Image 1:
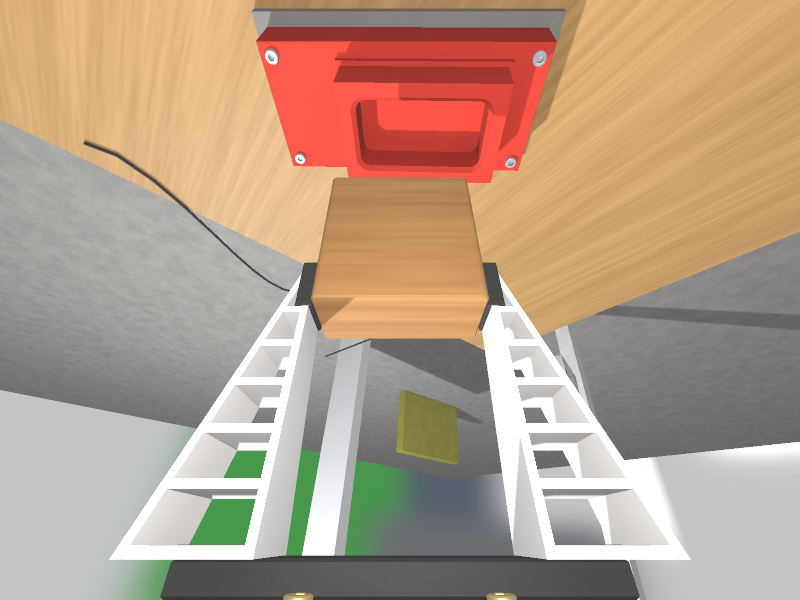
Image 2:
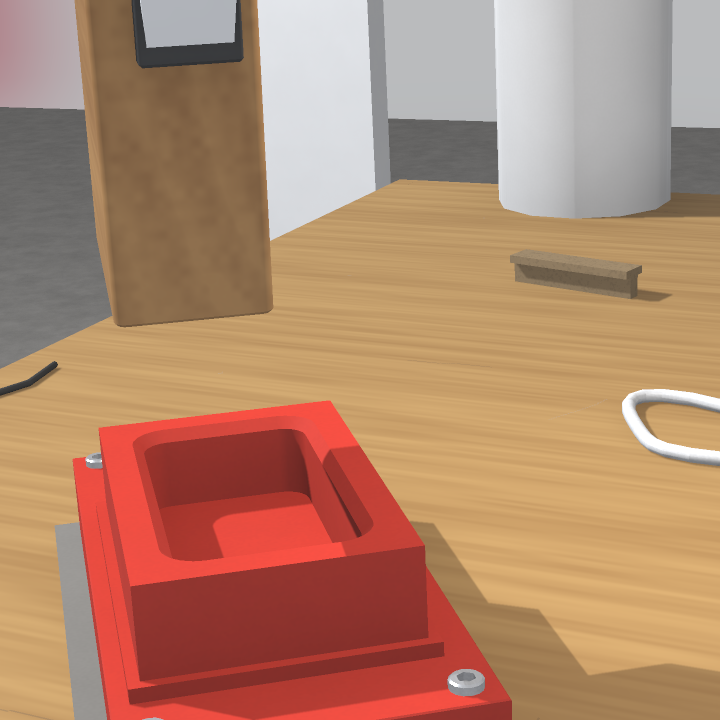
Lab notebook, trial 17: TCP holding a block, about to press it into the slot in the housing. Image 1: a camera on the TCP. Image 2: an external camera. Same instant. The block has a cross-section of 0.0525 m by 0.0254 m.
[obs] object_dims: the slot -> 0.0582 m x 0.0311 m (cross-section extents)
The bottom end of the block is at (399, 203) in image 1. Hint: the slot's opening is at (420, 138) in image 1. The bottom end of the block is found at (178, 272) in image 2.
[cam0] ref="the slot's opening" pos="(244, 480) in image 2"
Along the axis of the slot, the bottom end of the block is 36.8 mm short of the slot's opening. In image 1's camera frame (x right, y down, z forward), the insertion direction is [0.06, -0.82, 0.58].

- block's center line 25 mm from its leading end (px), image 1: (399, 246)
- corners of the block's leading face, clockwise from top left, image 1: (333, 177), (466, 177), (457, 225), (342, 225)
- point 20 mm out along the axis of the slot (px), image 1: (419, 163)
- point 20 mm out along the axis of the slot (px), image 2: (236, 372)
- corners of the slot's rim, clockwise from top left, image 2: (140, 435), (300, 416), (367, 533), (174, 559)
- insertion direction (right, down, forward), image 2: [0.05, 0.95, 0.30]
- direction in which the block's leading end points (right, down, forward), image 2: [0.03, 0.93, 0.36]
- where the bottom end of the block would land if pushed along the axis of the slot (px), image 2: (195, 470)
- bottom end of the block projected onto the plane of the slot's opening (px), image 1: (404, 153)

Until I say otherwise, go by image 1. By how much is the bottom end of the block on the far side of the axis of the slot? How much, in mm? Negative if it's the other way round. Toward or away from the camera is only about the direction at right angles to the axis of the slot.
+8

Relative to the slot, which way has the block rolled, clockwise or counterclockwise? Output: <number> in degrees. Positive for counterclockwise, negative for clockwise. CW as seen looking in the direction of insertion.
-1

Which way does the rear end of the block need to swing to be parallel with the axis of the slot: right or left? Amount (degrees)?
3° left

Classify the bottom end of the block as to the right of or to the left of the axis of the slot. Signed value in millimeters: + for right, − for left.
-7

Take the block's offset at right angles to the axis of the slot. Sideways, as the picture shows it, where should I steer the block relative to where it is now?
Further right

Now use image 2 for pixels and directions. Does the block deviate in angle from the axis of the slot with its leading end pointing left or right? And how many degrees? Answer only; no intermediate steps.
1° left
